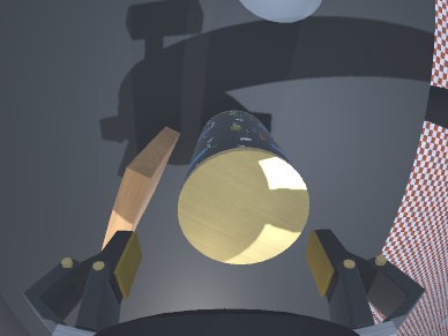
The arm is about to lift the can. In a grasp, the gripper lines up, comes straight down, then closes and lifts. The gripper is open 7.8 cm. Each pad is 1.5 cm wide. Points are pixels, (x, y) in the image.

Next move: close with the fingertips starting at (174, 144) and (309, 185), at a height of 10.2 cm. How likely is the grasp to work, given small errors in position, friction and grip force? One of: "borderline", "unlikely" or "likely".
borderline
